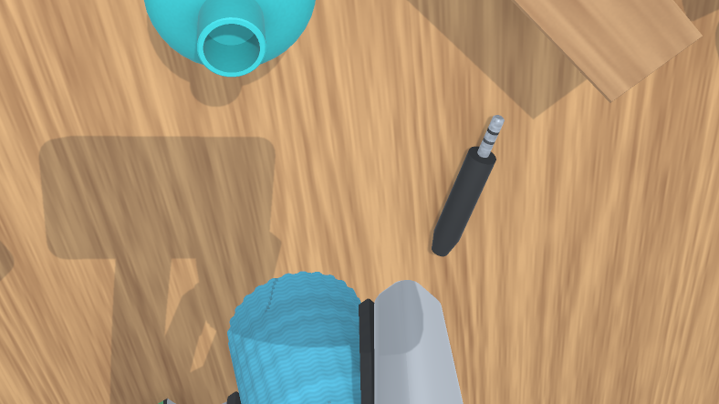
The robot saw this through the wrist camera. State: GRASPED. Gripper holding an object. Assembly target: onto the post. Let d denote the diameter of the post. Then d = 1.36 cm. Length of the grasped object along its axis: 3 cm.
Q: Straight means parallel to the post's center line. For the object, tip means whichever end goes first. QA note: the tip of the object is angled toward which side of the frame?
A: Left
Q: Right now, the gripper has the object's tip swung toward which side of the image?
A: Left
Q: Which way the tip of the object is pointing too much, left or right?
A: It points too much to the left.
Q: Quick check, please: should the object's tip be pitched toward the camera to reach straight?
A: Yes
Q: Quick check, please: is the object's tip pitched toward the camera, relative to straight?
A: No
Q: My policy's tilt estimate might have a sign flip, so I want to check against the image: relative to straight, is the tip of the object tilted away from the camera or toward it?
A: The tip is tilted away from the camera.
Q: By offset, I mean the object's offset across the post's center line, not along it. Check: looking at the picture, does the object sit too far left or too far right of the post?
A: Too far right
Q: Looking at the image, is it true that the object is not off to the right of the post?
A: No
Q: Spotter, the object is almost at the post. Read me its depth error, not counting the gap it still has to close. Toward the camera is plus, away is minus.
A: -1.0 mm
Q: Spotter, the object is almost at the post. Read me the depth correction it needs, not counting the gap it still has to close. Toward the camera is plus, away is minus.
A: +1.0 mm
